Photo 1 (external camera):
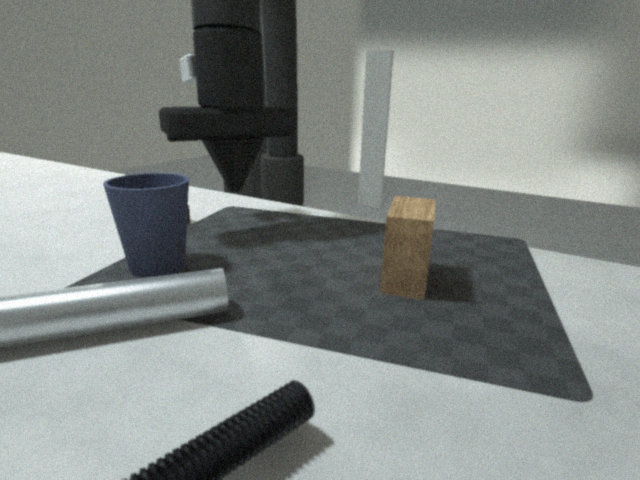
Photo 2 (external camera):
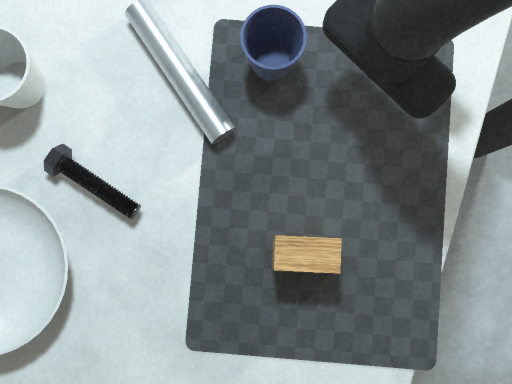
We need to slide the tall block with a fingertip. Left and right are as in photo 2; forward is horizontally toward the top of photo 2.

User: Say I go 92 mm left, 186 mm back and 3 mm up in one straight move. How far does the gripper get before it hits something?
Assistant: About 174 mm
